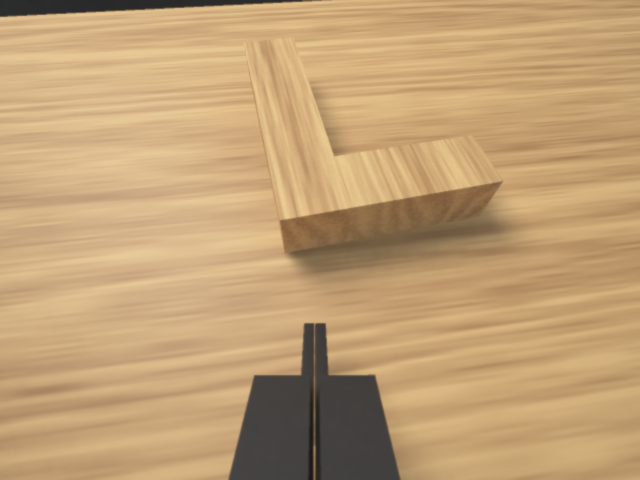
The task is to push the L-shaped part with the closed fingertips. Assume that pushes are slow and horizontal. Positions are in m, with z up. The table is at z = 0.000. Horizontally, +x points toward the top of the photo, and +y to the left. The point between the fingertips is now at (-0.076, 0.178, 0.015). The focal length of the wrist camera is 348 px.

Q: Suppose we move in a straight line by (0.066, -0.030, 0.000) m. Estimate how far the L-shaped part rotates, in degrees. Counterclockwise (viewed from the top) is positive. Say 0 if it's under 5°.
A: 11
